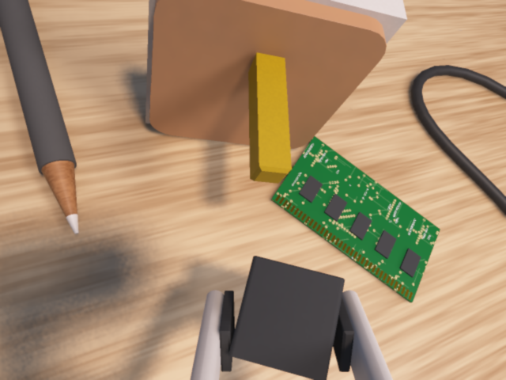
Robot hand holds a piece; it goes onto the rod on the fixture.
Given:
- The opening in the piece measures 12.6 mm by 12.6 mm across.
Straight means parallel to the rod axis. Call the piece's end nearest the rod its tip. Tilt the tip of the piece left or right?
Left
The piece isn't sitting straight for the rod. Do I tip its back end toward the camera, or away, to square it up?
Toward
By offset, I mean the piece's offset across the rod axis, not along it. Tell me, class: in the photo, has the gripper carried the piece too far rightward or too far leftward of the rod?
It has carried it too far rightward.
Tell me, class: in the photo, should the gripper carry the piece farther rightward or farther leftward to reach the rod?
It should carry it farther leftward.
